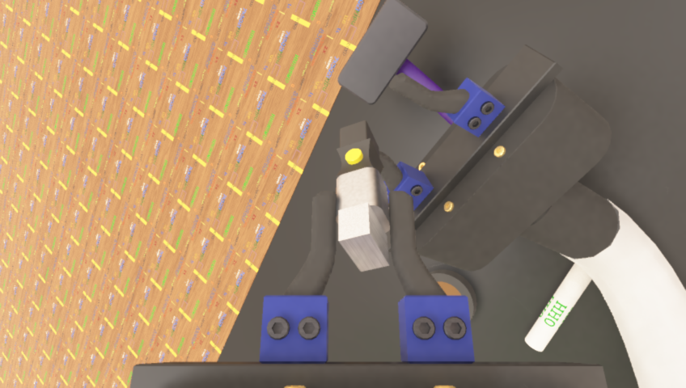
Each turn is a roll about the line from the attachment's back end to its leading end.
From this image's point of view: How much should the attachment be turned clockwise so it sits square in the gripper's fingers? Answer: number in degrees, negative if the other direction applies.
22.7
